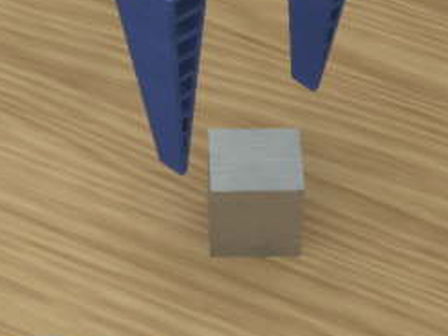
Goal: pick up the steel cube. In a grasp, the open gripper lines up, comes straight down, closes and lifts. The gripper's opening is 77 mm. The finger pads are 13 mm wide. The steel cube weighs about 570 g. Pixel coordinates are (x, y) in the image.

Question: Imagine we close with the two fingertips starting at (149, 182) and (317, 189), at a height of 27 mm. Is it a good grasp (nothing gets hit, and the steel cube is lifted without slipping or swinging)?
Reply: Yes.
